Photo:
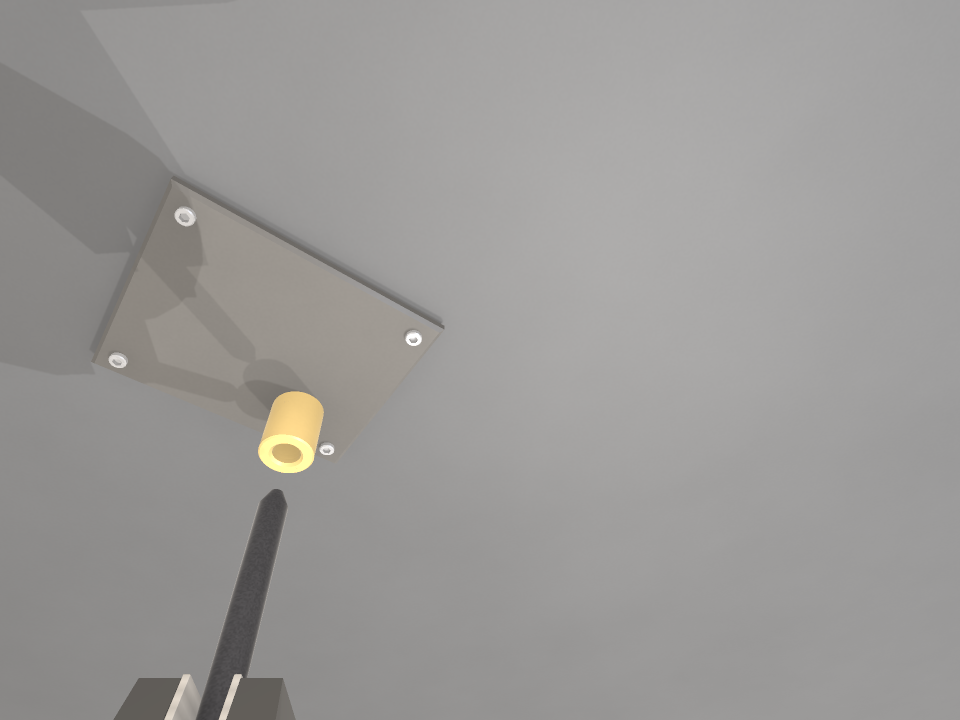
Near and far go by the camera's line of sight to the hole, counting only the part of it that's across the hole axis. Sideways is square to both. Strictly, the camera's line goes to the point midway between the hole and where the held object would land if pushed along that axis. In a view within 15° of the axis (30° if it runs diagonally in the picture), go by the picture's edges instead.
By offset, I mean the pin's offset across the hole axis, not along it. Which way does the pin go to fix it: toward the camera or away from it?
Toward the camera, 0.8 mm.
